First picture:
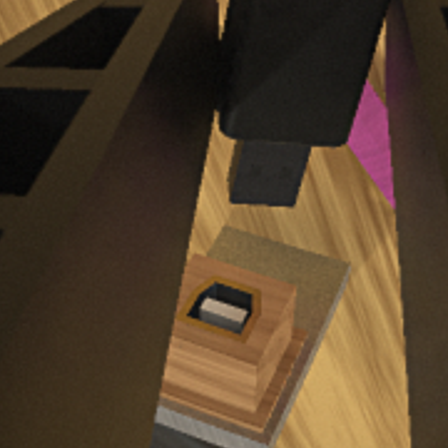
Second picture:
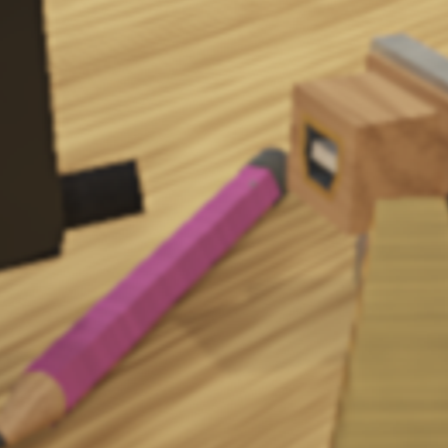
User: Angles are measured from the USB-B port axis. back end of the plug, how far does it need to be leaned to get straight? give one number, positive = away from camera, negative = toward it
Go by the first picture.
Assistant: -3.1°
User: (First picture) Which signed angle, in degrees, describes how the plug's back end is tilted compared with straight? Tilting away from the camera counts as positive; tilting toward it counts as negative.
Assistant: +3.1°
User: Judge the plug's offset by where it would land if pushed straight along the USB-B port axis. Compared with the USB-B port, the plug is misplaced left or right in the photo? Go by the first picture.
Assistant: Right
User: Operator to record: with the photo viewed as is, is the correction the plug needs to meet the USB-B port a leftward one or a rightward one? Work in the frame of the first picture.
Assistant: Leftward
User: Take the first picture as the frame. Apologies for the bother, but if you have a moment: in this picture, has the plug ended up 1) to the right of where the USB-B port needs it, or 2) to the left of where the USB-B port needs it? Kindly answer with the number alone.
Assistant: 1
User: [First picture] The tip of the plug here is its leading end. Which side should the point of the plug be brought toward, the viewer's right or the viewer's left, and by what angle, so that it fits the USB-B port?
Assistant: The viewer's right, 8.9°
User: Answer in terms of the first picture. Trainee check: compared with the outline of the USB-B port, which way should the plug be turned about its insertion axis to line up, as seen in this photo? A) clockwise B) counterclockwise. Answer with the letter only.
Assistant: A
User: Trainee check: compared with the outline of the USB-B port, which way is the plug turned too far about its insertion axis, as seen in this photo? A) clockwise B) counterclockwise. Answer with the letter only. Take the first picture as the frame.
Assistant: B
